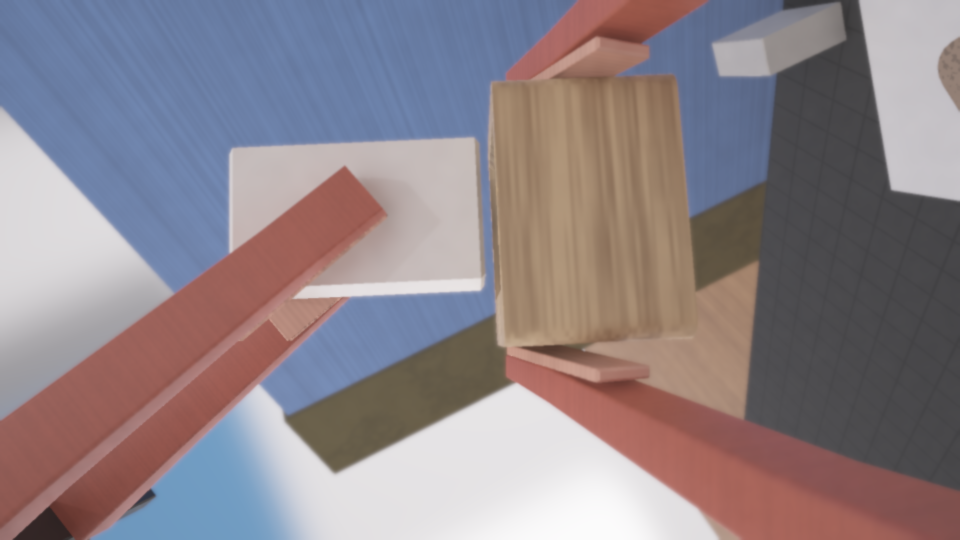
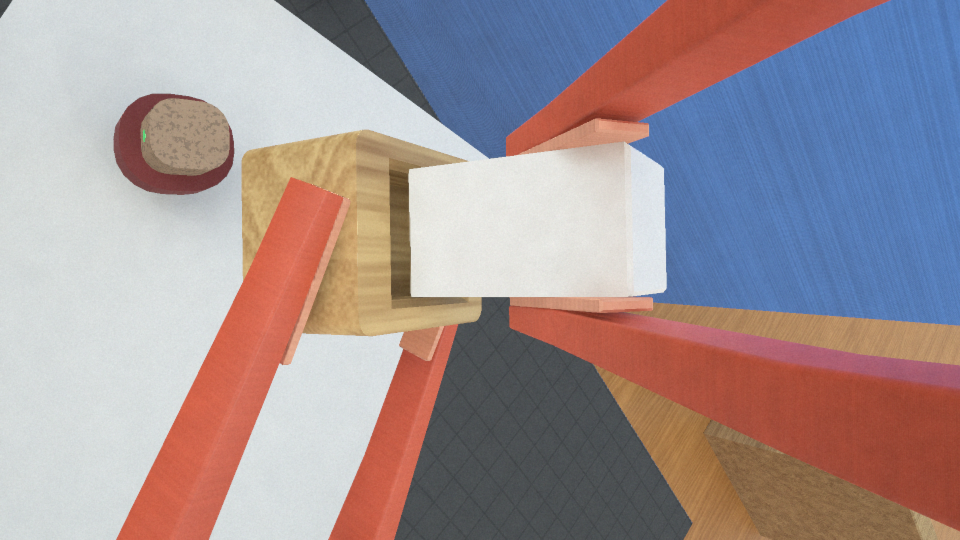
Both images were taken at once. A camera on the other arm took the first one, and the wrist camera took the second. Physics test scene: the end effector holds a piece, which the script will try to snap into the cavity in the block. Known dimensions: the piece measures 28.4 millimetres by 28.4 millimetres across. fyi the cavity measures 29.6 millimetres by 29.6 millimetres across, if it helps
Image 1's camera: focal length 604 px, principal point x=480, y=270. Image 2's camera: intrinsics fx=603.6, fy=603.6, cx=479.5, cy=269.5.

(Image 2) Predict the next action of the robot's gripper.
It's lined up and straight, so guide it straight in.

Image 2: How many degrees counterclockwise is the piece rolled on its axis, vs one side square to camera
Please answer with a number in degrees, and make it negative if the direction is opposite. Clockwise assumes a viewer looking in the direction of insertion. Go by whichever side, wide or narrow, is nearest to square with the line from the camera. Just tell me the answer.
-5

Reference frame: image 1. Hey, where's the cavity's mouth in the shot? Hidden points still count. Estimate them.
x=494, y=220

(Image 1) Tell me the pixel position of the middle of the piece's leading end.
x=481, y=220

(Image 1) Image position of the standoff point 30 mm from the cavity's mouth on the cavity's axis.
x=358, y=226

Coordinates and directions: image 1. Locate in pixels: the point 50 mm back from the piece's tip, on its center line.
x=254, y=231

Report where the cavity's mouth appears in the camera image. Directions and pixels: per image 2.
x=432, y=237

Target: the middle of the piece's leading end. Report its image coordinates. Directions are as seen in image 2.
x=442, y=236

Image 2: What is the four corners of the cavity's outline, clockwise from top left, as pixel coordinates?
x=394, y=167, x=462, y=184, x=464, y=295, x=396, y=299

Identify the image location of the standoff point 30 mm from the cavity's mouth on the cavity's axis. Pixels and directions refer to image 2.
x=545, y=230

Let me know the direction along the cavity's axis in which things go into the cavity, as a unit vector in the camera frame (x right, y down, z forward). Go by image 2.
[-0.87, 0.02, 0.49]

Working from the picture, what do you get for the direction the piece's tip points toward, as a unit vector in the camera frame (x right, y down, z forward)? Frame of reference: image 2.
[-0.87, 0.02, 0.49]

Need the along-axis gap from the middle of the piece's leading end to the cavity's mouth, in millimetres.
2.7 mm

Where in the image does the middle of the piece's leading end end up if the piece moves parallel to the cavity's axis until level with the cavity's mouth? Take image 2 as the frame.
x=432, y=237

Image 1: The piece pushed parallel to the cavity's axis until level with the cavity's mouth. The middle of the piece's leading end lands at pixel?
x=494, y=220
